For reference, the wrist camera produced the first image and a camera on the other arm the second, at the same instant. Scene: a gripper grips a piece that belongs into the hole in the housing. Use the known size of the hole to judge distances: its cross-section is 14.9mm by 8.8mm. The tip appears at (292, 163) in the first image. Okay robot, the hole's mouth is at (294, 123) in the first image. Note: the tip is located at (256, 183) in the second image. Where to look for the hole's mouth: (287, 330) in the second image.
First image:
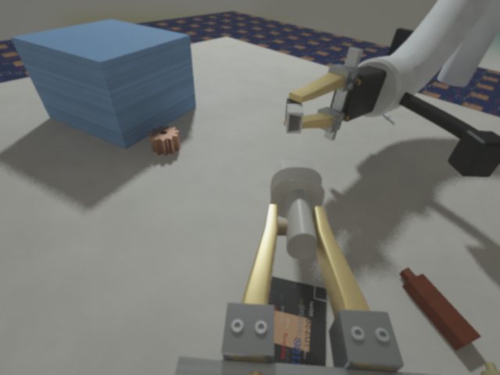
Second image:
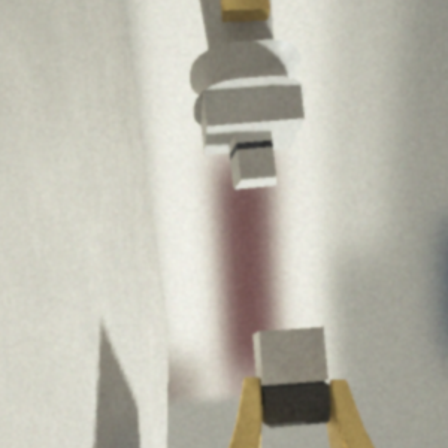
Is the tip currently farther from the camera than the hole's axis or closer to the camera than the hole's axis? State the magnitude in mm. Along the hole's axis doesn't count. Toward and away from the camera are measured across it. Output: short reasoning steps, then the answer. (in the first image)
The first image: tip at (292, 163), hole at (294, 123)
The second image: tip at (256, 183), hole at (287, 330)
Let g be the gap along the axis, d the offset away from the first image's camera, and s the offset to the right in the first image
s ≈ -4.1 mm
In the first image it looks 24.8 mm out along the axis: 0.49 g + 0.87 d + 0.02 s = 24.8
In the second image it looks 43.6 mm out along the axis: 1.0 g + 0.03 d + 0.07 s = 43.6
Solving: g = 43.8 mm, d = 3.9 mm
Answer: 3.9 mm farther
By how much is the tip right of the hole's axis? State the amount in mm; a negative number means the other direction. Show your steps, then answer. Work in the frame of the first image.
Tip at (292, 163), hole at (294, 123)
Gap along the axis ≈ 44.0 mm
Pushed straight in, it lands at (289, 128)
Its miss has a component of 5.4 px left
Scale that way ≈ 1.33 px/mm
Offset = 5.4 / 1.33 = 4.1 mm
Answer: -4.1
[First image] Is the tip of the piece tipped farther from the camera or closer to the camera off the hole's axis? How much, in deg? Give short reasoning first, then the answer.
If it were straight, the piece would be seen about 38° from end-on
It's seen about 40° from end-on
Its tail end leans 40 - 38 = 2° farther from the camera, so its tip points closer to the camera
Answer: 2 deg closer
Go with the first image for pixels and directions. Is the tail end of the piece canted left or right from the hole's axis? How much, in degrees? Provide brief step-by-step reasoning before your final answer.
Tip at (292, 163)
50 mm back along its center line: (299, 224)
If it were straight, that would be at (297, 222)
The difference has a component of 1.3 px right
At about 1.97 px/mm, that's 1.3 / 1.97 = 0.7 mm
Its tail end leans asin(0.7 / 50) = 1° that way, so its tip points left
Answer: 1 deg right
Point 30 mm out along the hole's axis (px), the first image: (297, 145)
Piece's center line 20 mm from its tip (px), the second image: (249, 116)
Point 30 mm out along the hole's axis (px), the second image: (277, 225)
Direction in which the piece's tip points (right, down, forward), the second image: [0.11, 0.99, -0.04]
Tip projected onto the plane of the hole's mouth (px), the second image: (269, 332)
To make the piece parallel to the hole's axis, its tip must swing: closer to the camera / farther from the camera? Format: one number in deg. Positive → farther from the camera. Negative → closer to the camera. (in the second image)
-1
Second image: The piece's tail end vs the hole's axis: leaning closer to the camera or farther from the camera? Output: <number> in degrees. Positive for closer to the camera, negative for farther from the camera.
1
